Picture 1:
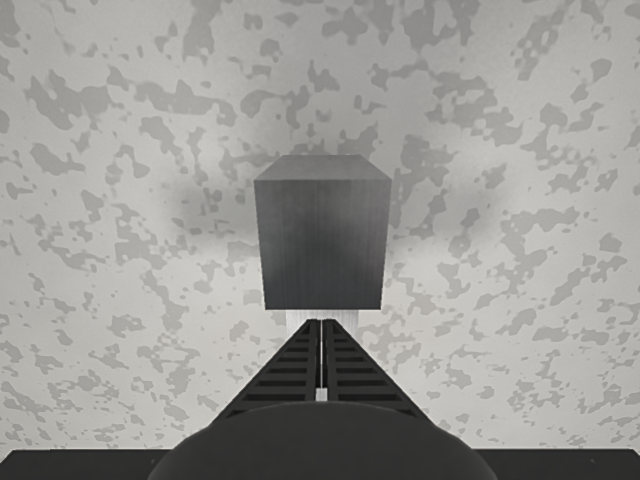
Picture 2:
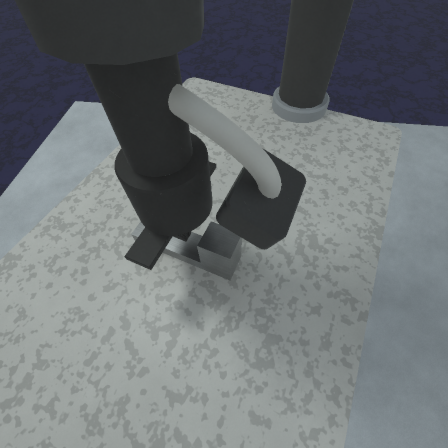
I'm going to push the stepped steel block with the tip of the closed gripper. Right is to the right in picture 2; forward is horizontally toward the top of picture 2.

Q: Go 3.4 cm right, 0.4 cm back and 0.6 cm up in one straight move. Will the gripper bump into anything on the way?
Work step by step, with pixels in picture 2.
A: Path of the gripper's tip: (185, 236) to (217, 237)
Height above the table: 2.9 cm to 3.5 cm
After 1.9 cm, a finger hits the stepped steel block at (211, 221).
Answer: Yes.
